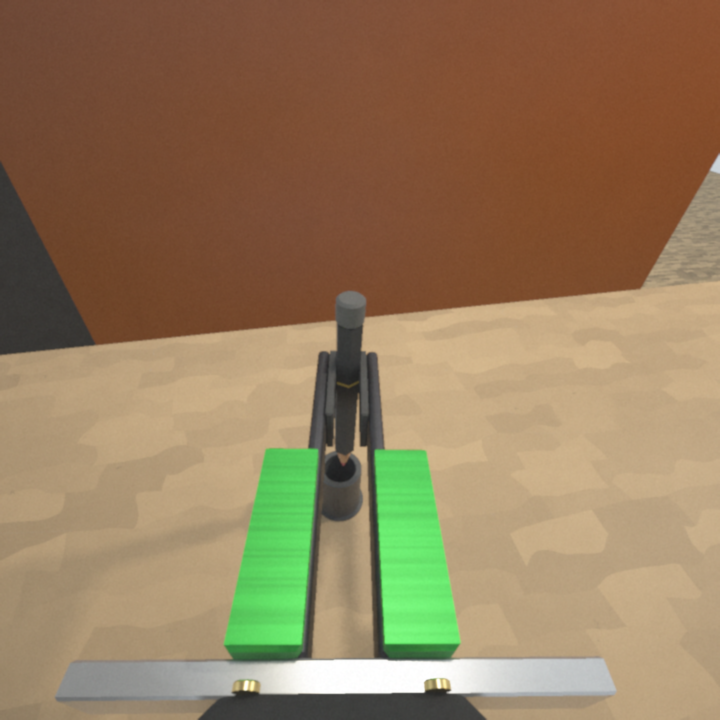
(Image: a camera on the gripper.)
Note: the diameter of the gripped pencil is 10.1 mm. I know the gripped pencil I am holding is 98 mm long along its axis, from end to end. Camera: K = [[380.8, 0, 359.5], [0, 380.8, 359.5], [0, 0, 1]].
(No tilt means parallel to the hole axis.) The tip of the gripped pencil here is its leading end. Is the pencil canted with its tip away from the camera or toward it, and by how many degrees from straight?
Tip away from the camera, 2°

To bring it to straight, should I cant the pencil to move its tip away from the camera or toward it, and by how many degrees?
Tip toward the camera, 2°

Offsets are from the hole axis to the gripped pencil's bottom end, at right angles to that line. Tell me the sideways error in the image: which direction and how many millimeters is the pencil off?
Right, 1.7 mm

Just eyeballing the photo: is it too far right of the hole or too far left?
It's too far right.
